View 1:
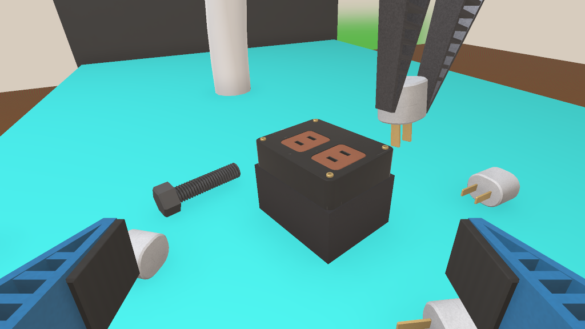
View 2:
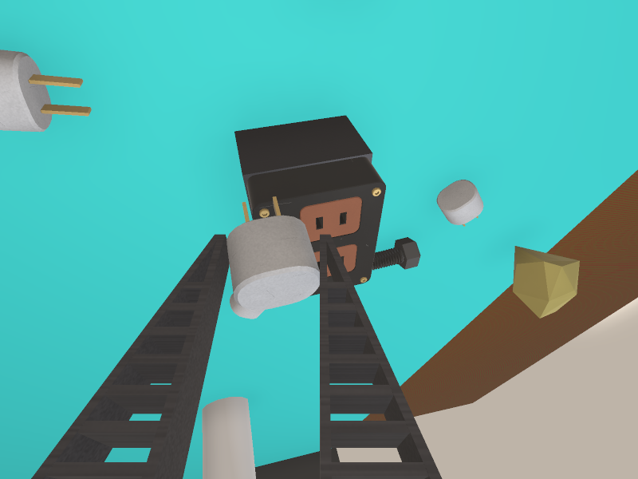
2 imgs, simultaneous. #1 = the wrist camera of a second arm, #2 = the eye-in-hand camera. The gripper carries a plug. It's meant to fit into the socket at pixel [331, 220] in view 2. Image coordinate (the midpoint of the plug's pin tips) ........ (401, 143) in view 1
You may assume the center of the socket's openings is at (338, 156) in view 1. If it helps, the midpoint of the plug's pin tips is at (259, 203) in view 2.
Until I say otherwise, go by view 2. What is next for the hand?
Tilt the plug's tail end 7 degrees nearer to the camera, pivoting on its tip. Shift the plug 28.9 mm to the right and 31.3 mm further from the camera. Then push it straight in.
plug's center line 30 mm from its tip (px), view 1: (401, 100)
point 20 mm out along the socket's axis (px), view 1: (339, 129)
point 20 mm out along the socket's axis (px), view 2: (343, 249)
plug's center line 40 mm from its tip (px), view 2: (278, 285)
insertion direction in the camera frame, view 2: [-0.26, -0.70, 0.66]
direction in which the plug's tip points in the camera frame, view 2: [-0.26, -0.79, 0.56]
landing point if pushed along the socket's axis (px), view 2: (257, 193)
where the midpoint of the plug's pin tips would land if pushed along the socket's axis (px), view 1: (399, 152)
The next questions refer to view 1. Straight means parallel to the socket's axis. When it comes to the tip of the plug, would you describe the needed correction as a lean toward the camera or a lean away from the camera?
Away
